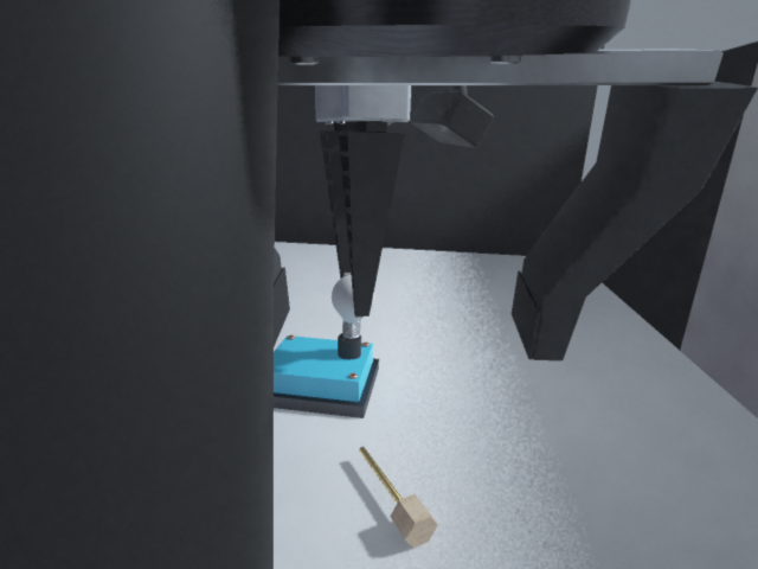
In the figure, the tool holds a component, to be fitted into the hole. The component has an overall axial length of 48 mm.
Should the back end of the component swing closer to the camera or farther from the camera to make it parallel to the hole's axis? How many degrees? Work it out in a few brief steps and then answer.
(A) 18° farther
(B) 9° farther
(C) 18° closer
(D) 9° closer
If it were straight, the component would be seen about 65° from end-on
It's seen about 56° from end-on
Its back end leans 65 - 56 = 9° closer to the camera, so its bottom points farther from the camera
So: B

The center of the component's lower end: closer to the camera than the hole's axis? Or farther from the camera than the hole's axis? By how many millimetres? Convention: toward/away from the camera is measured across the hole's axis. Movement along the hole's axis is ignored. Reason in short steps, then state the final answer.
Bottom at (351, 333), hole at (349, 336)
Gap along the axis ≈ 2.4 mm
Pushed straight in, it lands at (351, 336)
Its miss has a component of 0.2 px farther from the camera
Scale that way ≈ 0.56 px/mm
Offset = 0.2 / 0.56 = 0.4 mm
So: farther, 0.4 mm
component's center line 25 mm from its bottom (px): (352, 305)
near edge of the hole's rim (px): (349, 341)
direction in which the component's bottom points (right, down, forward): [-0.08, 0.88, 0.47]
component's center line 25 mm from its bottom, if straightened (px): (351, 303)
